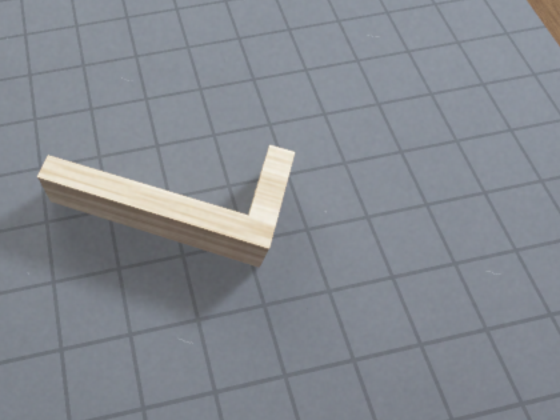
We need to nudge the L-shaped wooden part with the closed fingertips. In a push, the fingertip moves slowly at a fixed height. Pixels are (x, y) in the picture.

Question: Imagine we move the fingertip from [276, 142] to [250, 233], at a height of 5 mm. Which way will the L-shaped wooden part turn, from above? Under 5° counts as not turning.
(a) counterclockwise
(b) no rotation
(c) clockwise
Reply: c
